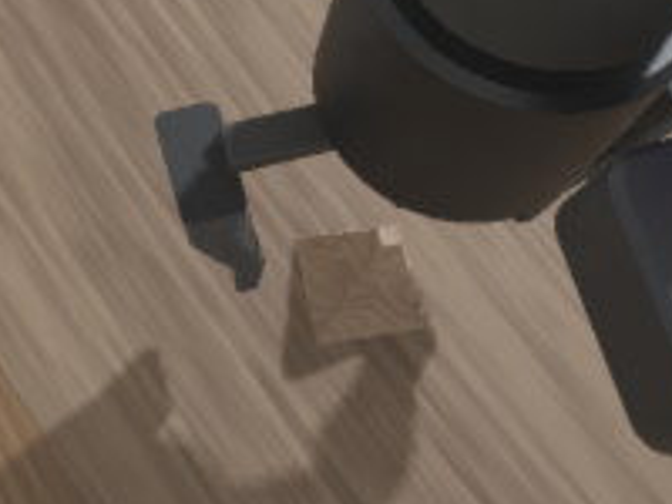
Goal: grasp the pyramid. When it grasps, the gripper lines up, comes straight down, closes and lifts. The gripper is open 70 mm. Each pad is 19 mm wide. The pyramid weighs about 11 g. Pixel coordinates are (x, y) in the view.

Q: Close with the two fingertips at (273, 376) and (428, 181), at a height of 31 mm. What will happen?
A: It's held firmly, and lifts cleanly.
